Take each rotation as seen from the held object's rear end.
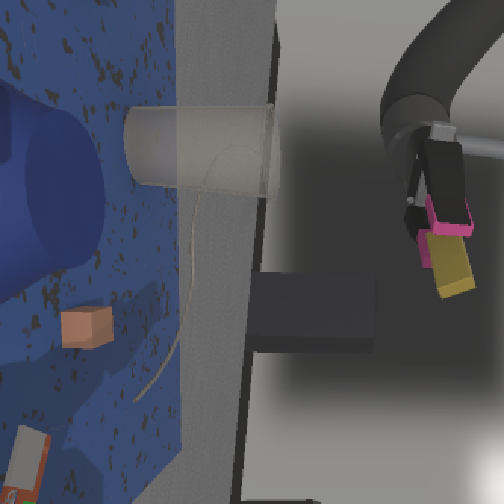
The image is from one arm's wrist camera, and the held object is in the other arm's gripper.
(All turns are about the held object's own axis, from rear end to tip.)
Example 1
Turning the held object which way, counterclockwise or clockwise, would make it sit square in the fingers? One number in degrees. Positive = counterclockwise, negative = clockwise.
31
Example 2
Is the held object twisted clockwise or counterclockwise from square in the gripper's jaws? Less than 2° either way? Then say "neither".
Clockwise
